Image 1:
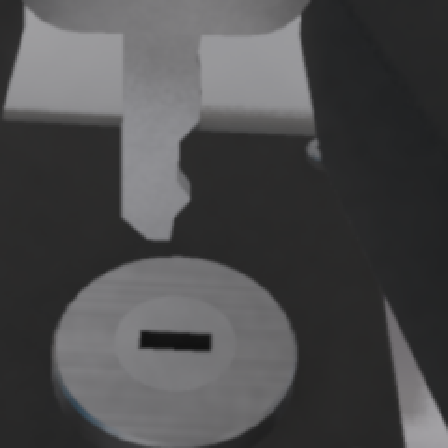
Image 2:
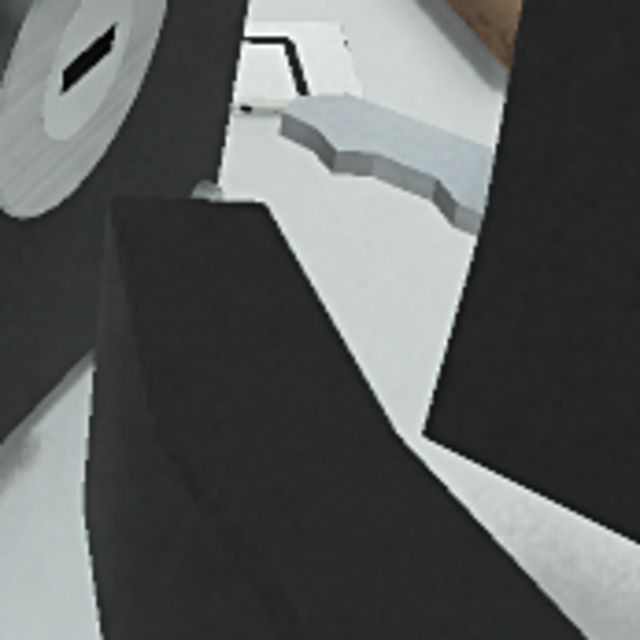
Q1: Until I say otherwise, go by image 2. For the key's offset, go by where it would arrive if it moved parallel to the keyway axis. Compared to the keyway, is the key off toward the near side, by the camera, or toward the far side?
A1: Toward the far side, 2 mm.
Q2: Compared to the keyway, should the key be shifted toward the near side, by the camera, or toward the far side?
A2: Toward the near side, 2 mm.
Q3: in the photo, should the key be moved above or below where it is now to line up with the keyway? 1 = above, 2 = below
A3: 2
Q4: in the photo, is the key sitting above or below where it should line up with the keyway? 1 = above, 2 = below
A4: 1
